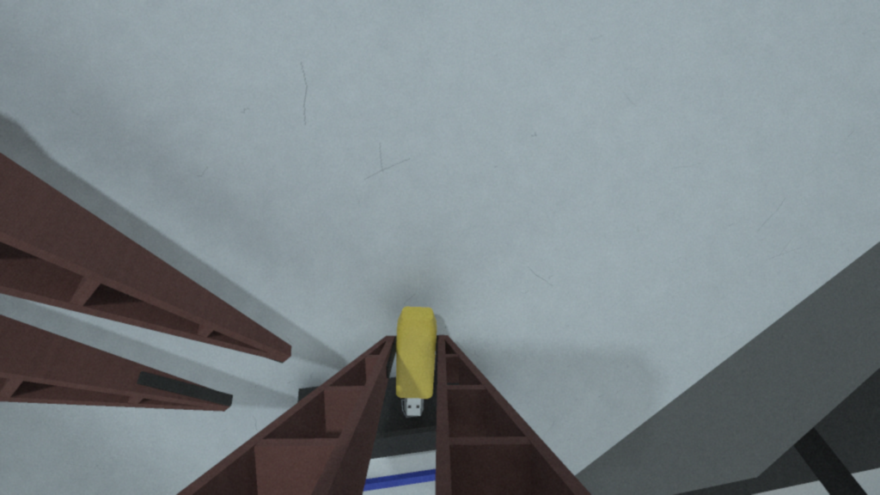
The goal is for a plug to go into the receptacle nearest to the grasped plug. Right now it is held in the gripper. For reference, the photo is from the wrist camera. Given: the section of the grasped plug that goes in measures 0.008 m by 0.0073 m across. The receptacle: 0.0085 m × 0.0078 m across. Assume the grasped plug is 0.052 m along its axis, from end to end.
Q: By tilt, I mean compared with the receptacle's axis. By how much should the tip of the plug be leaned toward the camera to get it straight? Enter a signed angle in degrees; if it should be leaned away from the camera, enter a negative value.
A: -13°
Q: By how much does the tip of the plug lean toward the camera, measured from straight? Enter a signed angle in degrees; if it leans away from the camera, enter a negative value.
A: 13°
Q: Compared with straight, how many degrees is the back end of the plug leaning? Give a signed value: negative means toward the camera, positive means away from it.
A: +13°
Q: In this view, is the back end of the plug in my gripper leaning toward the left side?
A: No
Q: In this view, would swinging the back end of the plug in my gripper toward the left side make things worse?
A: No
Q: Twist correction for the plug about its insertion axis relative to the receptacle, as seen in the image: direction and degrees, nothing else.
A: counterclockwise 9°
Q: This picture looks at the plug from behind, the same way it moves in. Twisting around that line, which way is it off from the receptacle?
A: Clockwise.
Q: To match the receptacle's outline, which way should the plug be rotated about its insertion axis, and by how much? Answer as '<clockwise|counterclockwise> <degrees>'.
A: counterclockwise 9
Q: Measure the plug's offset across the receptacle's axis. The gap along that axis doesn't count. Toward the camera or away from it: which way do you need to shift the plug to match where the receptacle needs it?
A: Away
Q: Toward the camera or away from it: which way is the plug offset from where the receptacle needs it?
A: Toward
